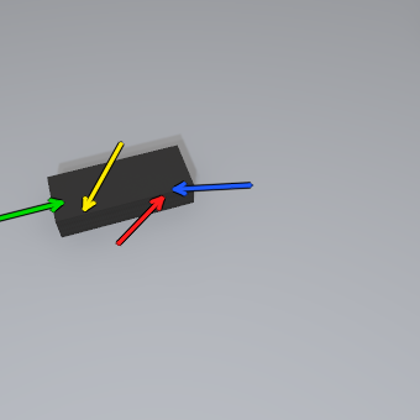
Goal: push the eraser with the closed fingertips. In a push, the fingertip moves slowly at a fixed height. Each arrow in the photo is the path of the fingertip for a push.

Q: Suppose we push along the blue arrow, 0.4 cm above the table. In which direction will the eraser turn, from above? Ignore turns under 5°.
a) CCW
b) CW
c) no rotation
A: c
